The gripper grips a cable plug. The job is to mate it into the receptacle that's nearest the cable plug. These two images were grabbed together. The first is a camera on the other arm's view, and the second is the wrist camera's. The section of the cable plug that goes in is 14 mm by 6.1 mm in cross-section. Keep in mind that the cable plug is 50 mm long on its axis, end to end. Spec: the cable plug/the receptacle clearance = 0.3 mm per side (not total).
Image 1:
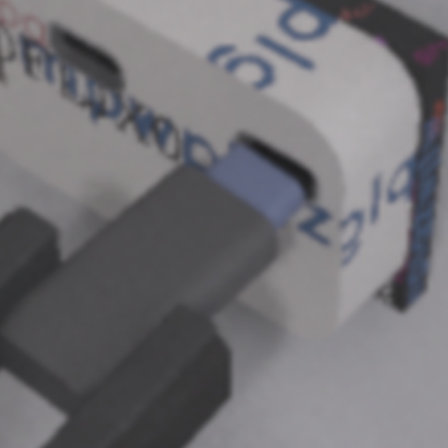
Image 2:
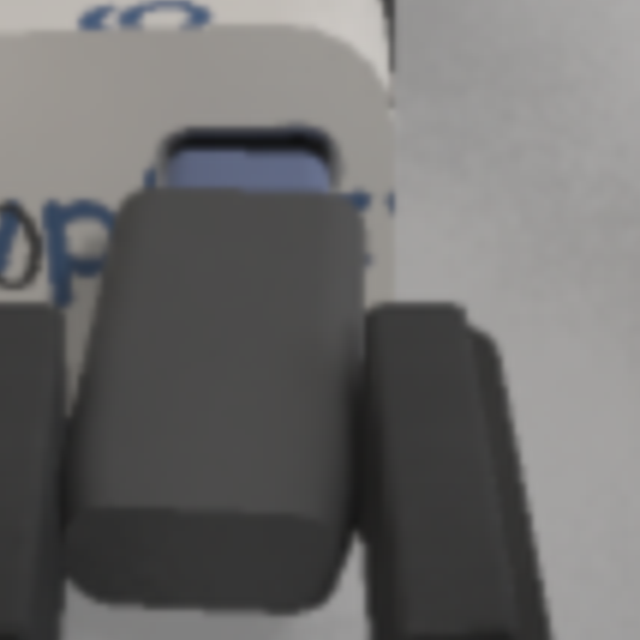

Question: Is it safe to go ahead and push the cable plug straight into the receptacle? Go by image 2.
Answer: No. Tilt the cable plug's back end 2 deg right, pivoting on its tip. Roll it 3 deg counterclockwise, as seen from its back end. Then guide it straight in.
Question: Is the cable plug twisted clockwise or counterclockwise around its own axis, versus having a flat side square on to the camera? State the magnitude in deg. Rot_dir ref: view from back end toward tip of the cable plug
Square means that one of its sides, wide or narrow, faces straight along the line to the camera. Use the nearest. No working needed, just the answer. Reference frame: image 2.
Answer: 6 deg counterclockwise
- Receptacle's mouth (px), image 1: (276, 168)
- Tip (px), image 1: (268, 176)
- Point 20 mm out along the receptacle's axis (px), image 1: (191, 249)
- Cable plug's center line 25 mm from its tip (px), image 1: (156, 273)
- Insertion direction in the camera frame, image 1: [0.63, -0.68, 0.37]
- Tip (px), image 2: (247, 182)
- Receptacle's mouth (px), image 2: (248, 169)
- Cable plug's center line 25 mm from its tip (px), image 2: (227, 346)
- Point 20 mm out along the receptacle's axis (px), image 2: (242, 297)
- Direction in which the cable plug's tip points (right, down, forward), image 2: [0.07, -0.50, 0.86]
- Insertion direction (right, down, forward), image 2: [0.03, -0.51, 0.86]
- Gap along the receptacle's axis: 1.9 mm
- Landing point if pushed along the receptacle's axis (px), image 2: (247, 171)
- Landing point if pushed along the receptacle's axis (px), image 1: (276, 169)
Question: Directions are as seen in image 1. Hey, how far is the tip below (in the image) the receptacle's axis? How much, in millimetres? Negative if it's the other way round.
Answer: 0.0
